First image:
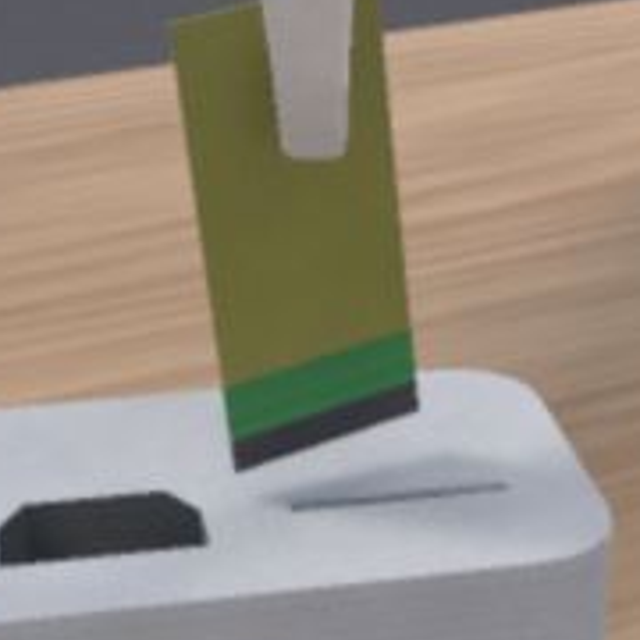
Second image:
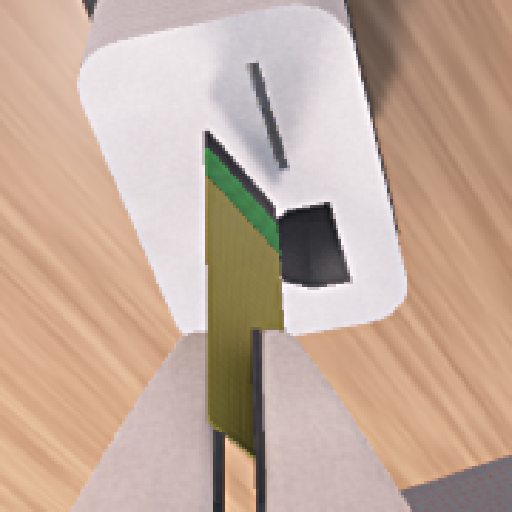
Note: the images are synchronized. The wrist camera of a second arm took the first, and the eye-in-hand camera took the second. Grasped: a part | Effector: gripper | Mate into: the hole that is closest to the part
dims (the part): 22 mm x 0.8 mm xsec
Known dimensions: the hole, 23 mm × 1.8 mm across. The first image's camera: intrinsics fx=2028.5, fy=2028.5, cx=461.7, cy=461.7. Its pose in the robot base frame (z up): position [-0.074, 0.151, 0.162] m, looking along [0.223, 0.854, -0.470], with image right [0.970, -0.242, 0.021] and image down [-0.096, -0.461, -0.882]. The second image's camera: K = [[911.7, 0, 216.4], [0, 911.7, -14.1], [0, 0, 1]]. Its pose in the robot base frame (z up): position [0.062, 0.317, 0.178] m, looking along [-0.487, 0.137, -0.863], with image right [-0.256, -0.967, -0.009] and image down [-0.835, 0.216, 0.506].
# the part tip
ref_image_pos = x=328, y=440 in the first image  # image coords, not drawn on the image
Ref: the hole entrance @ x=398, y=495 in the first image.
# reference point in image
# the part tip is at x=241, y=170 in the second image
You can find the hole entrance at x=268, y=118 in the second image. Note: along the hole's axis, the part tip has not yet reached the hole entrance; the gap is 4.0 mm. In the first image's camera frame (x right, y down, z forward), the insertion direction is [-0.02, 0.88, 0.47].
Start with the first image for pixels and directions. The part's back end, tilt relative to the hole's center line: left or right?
left
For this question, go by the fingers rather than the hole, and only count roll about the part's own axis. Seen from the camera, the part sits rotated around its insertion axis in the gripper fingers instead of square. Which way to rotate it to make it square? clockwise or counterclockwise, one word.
clockwise
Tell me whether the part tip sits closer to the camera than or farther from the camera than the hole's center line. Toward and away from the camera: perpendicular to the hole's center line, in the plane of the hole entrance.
farther
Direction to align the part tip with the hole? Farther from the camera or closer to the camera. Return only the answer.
closer
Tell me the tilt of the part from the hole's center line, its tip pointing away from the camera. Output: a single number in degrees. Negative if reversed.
1
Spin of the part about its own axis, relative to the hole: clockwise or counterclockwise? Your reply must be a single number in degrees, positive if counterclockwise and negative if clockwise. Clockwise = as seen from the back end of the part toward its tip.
17
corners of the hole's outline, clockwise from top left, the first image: x=289, y=502, x=501, y=481, x=506, y=489, x=292, y=510
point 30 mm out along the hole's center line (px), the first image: x=400, y=229
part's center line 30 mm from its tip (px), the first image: x=296, y=176
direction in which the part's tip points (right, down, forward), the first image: [0.07, 0.87, 0.49]
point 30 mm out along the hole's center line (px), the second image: x=277, y=256
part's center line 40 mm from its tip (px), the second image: x=252, y=398
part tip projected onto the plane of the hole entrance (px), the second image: x=240, y=154
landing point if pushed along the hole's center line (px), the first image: x=329, y=473
